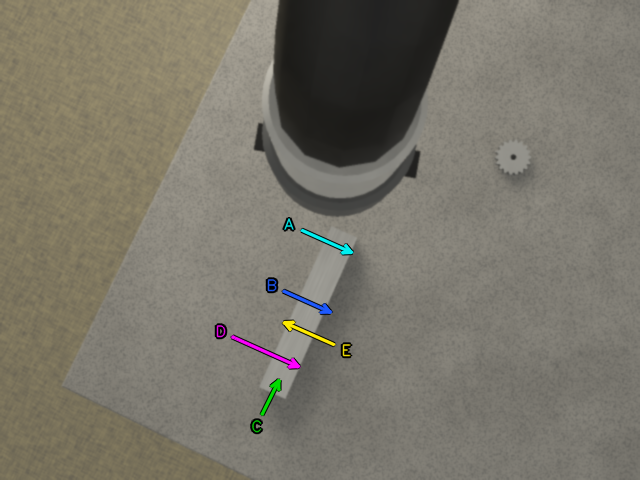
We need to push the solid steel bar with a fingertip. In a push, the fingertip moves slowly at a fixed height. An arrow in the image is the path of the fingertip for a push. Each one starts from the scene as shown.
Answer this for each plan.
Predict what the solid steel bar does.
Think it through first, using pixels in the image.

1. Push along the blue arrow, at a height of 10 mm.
Center of mass: (308, 311)
Path: (283, 291) to (329, 311)
Looking along the push, its line passes 8 mm left of the center of mass.
Pushing on the left turns it clockwise.
Answer: It slides, and turns clockwise by about 30° (seen from above).

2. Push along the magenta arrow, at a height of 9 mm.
Center of mass: (308, 311)
Path: (232, 337) to (298, 366)
Looking along the push, its line passes 53 mm right of the center of mass.
Pushing on the right turns it counterclockwise.
Answer: It slides, and turns counterclockwise by about 20° (seen from above).
